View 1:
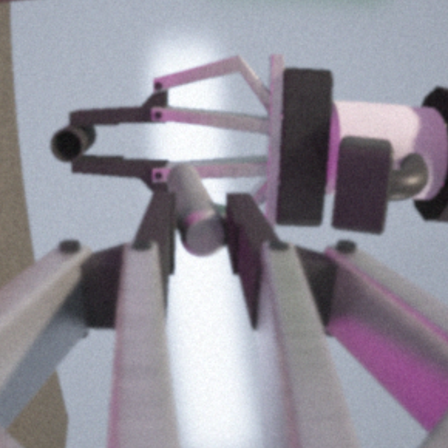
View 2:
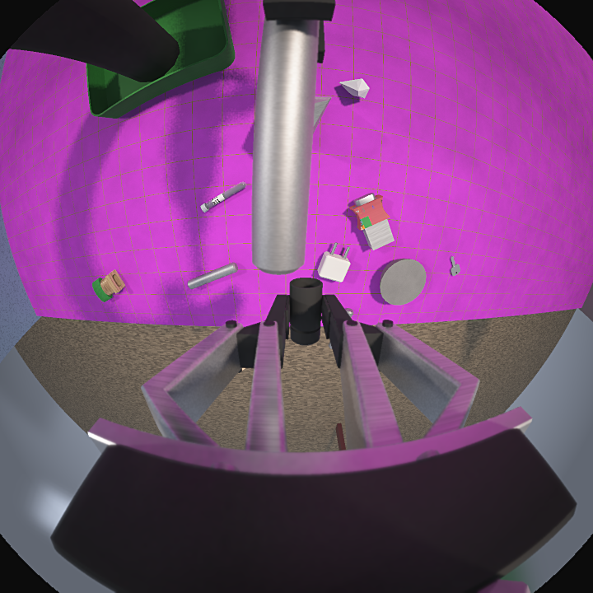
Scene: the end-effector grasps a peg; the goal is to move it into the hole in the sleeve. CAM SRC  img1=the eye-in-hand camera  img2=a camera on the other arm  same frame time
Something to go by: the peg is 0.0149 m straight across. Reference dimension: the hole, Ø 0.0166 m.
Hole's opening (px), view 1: (66, 145)
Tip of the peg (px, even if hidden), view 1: (182, 178)
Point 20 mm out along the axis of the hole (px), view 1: (56, 153)
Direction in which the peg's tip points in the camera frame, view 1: [-0.09, -0.22, 0.97]
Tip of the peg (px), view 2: (278, 267)
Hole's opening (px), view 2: (306, 282)
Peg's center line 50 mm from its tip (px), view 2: (286, 89)
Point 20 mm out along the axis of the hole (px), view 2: (306, 248)
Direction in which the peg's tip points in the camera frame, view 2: [-0.05, 0.88, 0.47]
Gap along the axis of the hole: 27.1 mm
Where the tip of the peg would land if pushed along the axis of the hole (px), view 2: (280, 346)
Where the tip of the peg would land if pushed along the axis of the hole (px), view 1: (182, 165)
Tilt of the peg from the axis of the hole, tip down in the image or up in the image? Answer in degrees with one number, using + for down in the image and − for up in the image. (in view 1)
3
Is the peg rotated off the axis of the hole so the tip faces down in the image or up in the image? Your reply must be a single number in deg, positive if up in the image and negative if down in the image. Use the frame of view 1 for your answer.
-3
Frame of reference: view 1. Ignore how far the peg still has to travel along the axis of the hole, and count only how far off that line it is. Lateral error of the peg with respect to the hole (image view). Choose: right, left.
Right
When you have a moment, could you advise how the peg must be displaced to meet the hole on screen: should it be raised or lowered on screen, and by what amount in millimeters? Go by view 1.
Raised, 11.2 mm
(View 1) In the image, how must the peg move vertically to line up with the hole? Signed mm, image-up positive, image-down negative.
+11.2 mm
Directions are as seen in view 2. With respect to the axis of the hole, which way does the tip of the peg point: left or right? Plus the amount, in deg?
Left, 3°
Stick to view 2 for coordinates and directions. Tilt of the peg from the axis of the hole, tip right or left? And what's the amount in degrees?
Left, 3°
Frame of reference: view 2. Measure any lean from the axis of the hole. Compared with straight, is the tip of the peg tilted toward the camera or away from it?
The tip is tilted 5° away from the camera.
